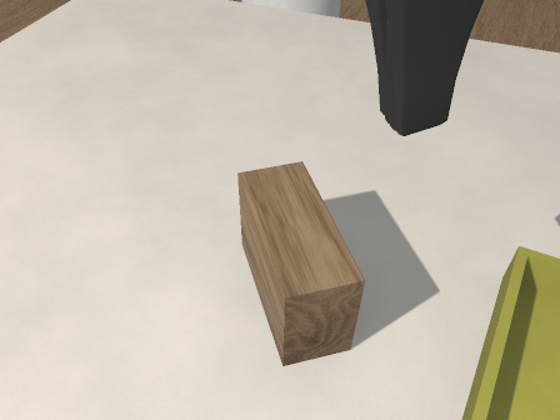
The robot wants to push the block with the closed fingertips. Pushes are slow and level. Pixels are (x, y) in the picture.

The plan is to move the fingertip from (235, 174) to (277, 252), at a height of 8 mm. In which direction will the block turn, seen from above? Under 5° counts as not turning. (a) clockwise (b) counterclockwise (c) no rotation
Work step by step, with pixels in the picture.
In the picture, it goes mostly down.
The center of mass is at (293, 259). Projected to the push's height, it's at (292, 281).
The push's line passes through the center of mass.
Pushing down, through the center of mass, slides it with almost no turn.
Answer: c
